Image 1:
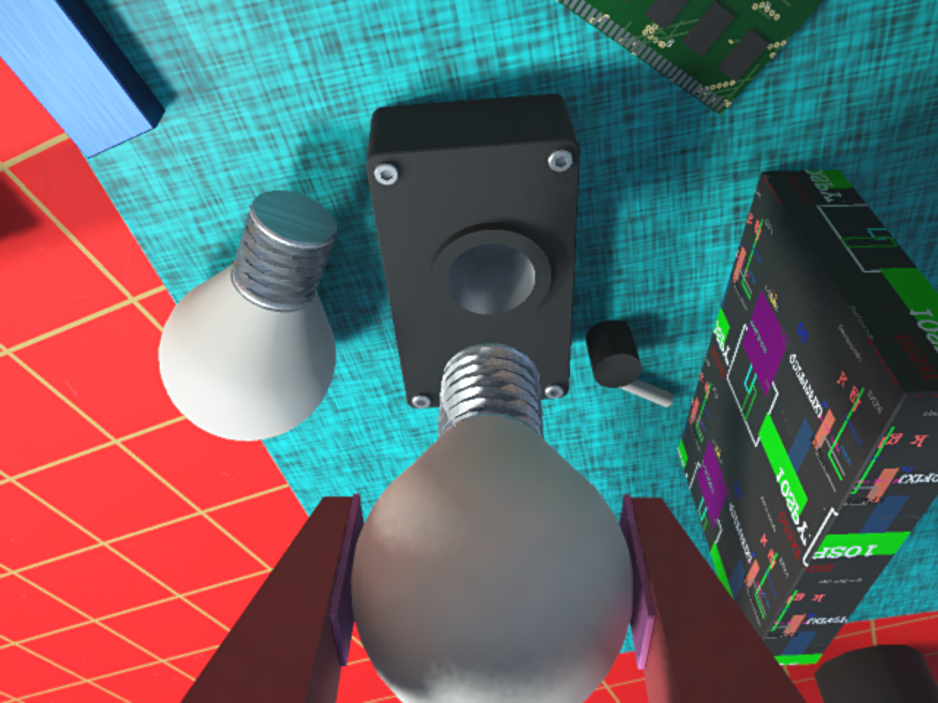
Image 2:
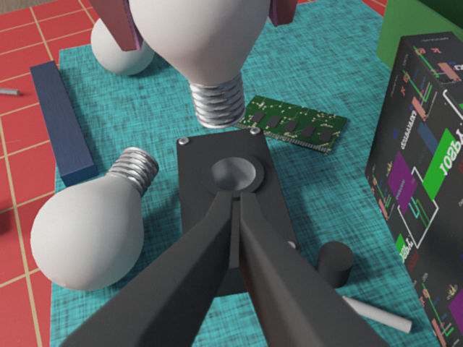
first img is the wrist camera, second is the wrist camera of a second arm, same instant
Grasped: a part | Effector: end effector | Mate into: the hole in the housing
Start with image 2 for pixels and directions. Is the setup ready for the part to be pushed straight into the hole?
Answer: Not yet. Swing the part's back end 4° to the right, pivoting on its leading end. Shift the part 2.9 mm to the right and 1.3 mm nearer to the camera. Then slide it straight in.
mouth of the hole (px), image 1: (490, 280)
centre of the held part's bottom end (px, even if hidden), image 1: (490, 377)
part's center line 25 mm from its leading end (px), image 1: (490, 450)
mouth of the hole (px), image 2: (232, 173)
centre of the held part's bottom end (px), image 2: (221, 114)
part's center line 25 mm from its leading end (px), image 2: (213, 71)
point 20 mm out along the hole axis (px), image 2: (230, 148)
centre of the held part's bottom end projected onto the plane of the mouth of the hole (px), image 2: (227, 172)
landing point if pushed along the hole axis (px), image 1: (481, 277)
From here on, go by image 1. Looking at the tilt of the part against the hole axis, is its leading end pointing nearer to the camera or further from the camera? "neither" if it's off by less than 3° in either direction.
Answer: neither
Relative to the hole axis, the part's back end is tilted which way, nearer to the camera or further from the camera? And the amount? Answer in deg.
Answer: 1° nearer
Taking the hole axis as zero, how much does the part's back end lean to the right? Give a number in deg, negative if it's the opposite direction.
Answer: -4
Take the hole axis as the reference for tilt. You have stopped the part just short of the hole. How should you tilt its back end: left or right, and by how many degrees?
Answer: Right, 4°
